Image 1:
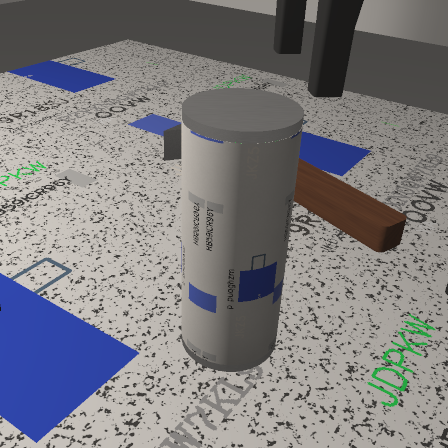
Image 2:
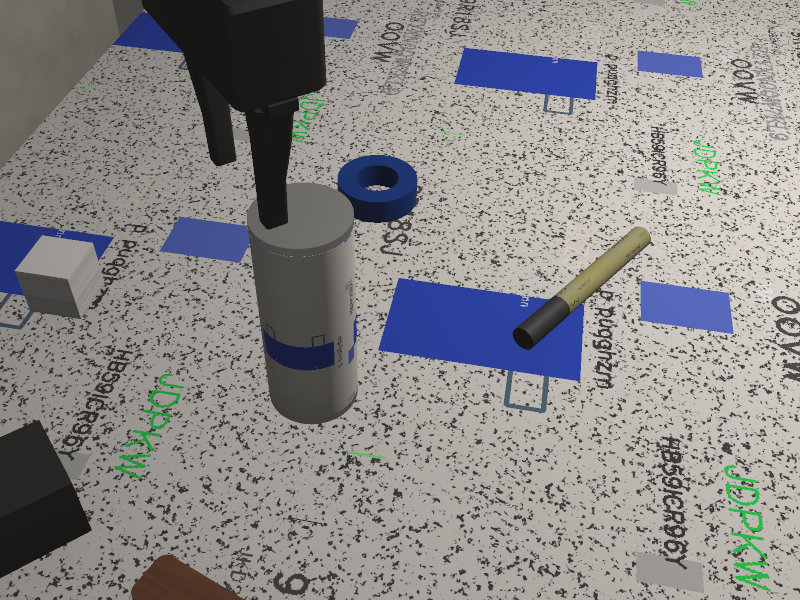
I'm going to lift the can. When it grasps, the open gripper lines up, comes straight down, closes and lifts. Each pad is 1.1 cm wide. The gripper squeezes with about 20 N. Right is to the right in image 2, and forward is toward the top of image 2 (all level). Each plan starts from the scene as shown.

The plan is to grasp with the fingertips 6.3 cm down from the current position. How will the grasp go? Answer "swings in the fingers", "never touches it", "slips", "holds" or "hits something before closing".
hits something before closing

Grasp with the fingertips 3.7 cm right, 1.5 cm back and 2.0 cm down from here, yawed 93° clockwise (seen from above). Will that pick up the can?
No

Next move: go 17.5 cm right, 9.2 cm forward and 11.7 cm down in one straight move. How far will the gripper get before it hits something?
About 3.9 cm

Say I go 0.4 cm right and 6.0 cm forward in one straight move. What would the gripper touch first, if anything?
Nothing

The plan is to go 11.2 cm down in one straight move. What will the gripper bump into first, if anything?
The can
